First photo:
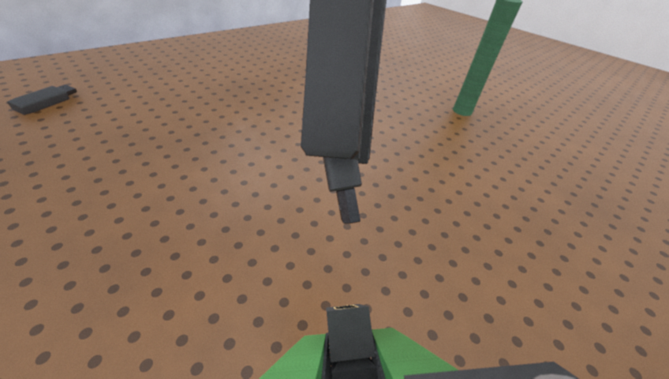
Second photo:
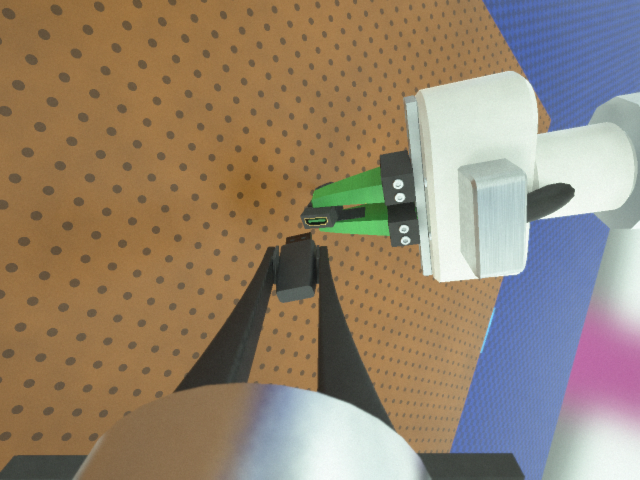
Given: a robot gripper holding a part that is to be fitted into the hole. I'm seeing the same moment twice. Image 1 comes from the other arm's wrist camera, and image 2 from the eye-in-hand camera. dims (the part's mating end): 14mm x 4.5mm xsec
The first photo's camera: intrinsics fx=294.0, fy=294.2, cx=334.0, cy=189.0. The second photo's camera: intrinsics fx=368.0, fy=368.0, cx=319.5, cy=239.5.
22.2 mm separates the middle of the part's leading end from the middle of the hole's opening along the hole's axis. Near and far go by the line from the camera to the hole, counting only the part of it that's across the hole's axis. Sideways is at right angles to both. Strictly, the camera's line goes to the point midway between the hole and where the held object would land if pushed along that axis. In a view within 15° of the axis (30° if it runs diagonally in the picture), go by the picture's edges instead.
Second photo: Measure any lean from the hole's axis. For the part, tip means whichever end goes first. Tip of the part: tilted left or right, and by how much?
Left by 17.0°

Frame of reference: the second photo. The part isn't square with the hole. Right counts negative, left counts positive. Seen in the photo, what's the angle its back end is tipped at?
-17.0°

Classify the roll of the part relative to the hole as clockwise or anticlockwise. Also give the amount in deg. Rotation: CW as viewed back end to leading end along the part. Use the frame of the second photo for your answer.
clockwise, 2.5°

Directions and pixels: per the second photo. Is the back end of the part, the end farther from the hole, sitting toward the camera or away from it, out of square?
Toward the camera

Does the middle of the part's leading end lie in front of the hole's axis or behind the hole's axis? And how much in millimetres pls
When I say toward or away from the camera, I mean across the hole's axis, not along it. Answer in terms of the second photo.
in front, 2.6 mm
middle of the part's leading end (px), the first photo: (350, 220)
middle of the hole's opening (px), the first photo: (344, 307)
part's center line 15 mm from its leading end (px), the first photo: (340, 168)
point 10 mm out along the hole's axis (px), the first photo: (340, 266)
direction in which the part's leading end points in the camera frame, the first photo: [0.18, 0.98, 0.00]
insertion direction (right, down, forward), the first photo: [0.10, 0.94, -0.33]
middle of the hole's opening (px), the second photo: (316, 221)
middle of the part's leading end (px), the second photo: (299, 237)
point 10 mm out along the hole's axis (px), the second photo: (310, 230)
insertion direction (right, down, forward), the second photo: [0.33, -0.58, 0.74]
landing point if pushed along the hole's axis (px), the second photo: (313, 215)
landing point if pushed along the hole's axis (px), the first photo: (360, 305)
